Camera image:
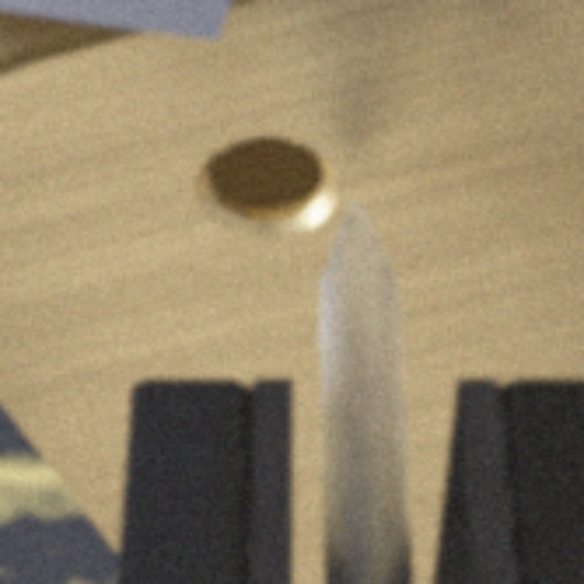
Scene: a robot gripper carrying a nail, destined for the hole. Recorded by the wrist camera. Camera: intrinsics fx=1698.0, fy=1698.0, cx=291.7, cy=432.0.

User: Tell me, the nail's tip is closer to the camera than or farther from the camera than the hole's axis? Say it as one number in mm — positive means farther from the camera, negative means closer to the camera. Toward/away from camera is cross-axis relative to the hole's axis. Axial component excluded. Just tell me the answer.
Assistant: -0.3
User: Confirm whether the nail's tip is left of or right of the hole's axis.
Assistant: right
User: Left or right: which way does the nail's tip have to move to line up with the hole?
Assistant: left
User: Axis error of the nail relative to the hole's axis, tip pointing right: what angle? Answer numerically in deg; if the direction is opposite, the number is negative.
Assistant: +1
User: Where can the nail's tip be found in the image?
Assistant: [356, 204]
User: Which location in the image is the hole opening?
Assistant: [266, 189]
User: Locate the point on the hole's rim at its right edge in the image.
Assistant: [325, 187]
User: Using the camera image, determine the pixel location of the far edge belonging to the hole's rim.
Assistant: [268, 230]
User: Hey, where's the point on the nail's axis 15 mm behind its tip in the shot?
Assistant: [362, 382]
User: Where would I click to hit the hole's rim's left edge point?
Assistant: [207, 190]
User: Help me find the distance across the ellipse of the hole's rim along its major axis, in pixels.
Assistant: 118
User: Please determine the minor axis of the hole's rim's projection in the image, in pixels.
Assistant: 84
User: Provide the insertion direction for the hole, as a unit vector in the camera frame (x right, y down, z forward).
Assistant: [-0.01, -0.80, 0.60]
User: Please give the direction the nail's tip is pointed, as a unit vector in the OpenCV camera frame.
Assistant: [0.00, -0.78, 0.62]
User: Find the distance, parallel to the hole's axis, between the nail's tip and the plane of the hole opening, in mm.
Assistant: 1.9 mm
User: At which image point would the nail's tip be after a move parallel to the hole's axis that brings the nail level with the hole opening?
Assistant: [355, 182]
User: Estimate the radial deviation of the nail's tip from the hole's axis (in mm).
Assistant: 5.8
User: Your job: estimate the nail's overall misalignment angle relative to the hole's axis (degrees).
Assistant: 2
